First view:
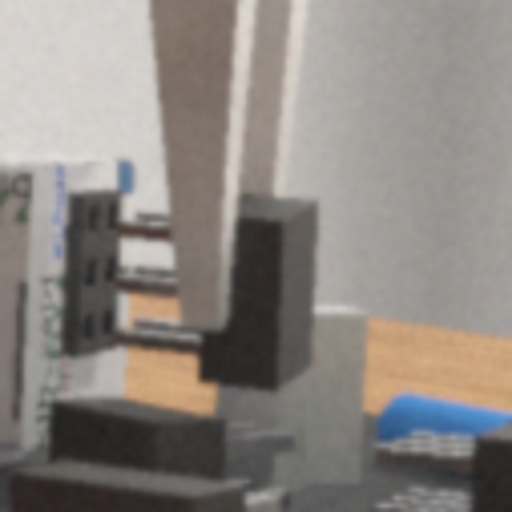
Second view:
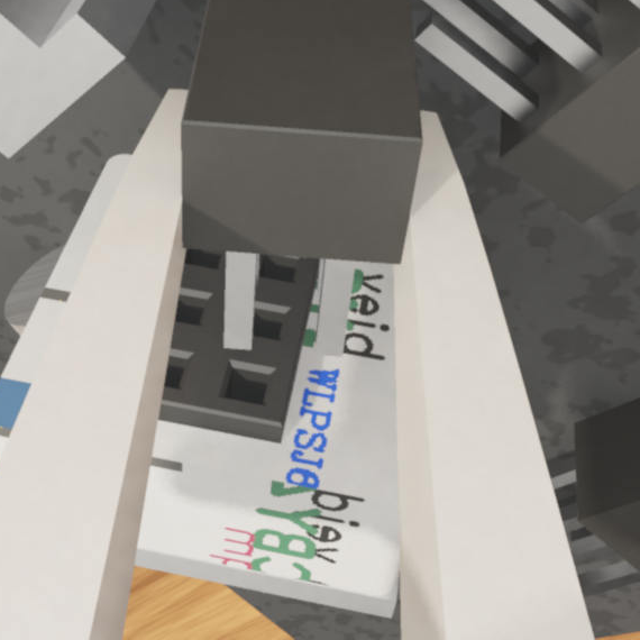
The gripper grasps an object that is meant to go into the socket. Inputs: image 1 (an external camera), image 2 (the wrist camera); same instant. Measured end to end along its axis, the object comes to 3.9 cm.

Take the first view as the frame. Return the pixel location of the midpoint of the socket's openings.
[101, 273]

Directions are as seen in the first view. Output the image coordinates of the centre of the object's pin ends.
[127, 277]

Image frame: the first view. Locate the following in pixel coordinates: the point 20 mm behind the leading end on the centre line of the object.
[214, 286]

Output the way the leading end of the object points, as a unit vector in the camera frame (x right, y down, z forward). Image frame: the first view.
[-0.91, -0.11, 0.39]

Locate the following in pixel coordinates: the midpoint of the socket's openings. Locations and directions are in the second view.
[224, 312]

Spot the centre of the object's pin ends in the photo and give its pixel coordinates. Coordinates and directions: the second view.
[287, 279]

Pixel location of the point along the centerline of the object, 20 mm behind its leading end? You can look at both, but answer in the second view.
[297, 167]

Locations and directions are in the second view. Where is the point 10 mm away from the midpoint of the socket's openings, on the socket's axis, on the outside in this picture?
[226, 265]

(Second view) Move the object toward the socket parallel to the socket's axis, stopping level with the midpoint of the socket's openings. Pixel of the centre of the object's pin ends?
[283, 324]

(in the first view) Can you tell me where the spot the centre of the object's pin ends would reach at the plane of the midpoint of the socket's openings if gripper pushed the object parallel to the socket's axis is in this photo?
[86, 274]

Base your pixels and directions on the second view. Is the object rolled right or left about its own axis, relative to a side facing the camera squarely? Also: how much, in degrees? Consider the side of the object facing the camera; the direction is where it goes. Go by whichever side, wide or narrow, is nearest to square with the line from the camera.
1° right

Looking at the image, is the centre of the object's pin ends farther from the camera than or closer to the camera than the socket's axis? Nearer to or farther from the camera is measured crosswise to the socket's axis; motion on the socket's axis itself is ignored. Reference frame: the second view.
closer

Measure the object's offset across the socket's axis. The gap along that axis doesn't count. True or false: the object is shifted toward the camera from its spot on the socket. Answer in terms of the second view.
True

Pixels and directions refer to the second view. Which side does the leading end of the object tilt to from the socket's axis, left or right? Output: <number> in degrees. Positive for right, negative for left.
+1

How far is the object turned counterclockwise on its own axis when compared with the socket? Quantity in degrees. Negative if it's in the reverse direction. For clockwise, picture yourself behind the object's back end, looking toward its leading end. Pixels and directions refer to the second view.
+7

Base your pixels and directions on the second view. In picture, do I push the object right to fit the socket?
No

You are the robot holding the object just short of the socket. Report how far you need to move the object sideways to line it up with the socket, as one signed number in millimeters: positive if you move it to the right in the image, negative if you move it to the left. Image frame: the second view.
-9 mm

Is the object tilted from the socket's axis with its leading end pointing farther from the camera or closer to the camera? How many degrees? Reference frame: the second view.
2° closer

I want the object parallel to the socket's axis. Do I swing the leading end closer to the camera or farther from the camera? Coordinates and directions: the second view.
farther

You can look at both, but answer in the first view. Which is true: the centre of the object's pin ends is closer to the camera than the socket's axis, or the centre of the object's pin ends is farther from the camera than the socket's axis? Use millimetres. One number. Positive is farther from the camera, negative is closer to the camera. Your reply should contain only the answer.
-9
